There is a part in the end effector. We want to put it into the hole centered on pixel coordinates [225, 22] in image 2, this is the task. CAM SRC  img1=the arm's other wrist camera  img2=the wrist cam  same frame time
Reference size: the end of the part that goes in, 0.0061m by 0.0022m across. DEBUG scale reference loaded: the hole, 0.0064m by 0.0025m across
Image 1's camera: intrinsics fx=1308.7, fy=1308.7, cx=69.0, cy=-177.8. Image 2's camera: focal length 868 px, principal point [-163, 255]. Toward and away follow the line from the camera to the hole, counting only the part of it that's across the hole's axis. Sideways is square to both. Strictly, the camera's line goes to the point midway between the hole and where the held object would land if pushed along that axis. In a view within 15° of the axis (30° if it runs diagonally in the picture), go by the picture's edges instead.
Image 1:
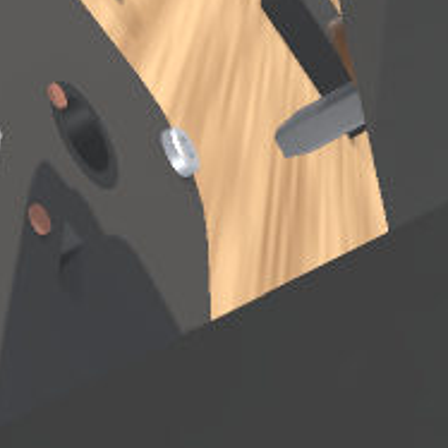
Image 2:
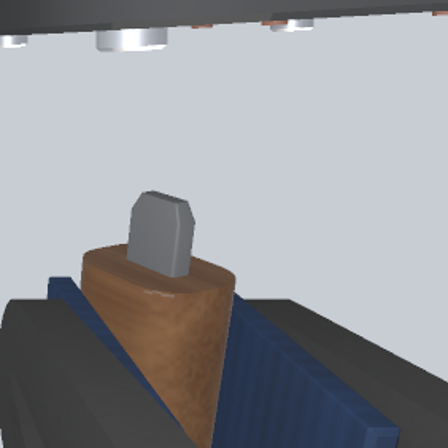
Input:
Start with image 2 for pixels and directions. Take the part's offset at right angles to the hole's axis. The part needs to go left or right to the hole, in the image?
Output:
Right

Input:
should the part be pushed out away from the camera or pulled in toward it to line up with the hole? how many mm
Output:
pulled in toward the camera, 4 mm

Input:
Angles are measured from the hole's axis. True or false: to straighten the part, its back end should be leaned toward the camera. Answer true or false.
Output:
true

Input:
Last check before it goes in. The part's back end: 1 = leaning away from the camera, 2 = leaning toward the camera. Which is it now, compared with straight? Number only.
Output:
1

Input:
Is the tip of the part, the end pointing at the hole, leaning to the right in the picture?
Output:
Yes
